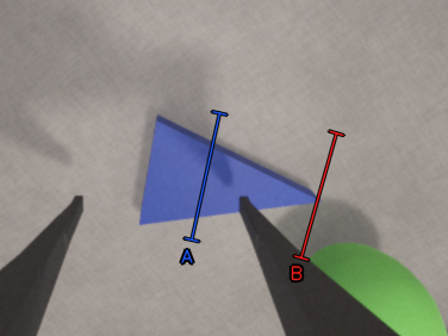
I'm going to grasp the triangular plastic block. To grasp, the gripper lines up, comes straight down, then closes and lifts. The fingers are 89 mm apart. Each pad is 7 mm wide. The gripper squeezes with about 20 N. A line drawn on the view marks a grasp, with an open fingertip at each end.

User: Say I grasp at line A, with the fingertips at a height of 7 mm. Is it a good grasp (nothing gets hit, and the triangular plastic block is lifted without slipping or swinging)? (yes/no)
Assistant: yes
